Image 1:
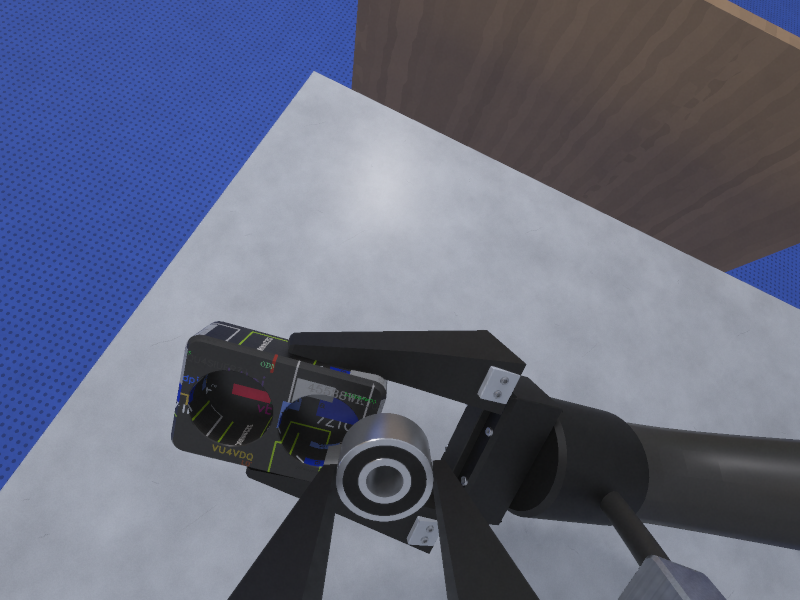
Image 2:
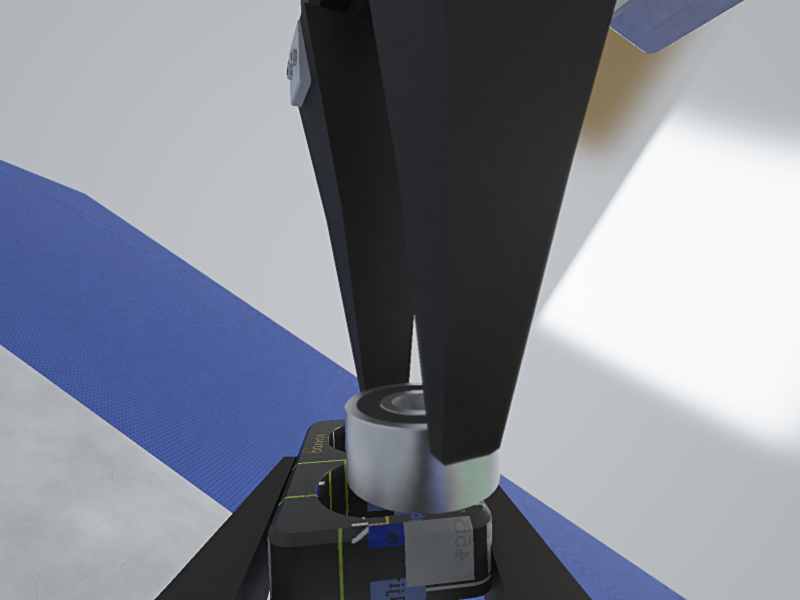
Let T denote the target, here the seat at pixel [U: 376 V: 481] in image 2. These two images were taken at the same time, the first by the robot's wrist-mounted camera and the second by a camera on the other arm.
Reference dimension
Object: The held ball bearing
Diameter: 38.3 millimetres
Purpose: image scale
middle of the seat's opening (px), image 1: (319, 432)
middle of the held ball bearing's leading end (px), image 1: (385, 452)
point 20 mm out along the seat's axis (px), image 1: (310, 460)
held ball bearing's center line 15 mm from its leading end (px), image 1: (384, 477)
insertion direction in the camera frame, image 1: [-0.01, -0.27, 0.96]
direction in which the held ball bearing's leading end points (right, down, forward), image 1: [-0.02, -0.26, 0.97]
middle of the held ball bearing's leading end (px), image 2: (422, 469)
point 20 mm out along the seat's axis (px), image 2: (374, 421)
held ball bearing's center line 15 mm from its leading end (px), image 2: (421, 411)
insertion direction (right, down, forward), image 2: [0.03, 1.00, 0.02]
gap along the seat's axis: 17 mm
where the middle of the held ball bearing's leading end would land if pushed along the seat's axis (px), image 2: (424, 535)
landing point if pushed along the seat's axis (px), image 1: (386, 428)
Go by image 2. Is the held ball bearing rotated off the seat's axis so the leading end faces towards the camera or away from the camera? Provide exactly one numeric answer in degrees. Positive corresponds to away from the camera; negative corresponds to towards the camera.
+1
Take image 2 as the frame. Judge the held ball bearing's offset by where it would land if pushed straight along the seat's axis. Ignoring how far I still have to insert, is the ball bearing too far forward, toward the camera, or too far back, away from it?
It's too far forward.
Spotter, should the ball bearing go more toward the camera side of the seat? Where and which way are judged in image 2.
No
